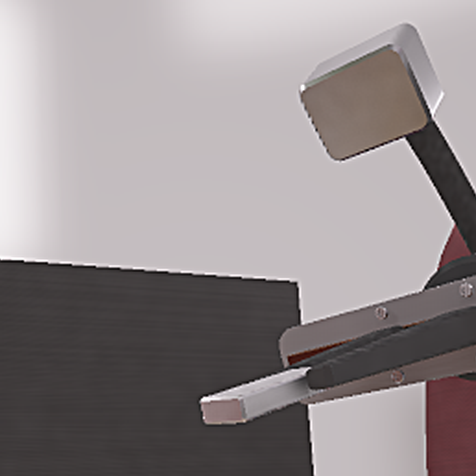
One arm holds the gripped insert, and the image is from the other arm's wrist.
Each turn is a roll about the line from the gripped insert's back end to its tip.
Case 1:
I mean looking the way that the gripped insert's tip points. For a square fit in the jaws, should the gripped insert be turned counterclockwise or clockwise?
clockwise
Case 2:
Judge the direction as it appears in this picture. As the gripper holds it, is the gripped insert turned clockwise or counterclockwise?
clockwise
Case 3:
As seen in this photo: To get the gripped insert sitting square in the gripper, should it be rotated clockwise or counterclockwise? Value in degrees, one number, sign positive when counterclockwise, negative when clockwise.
+6
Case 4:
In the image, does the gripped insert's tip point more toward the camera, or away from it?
toward
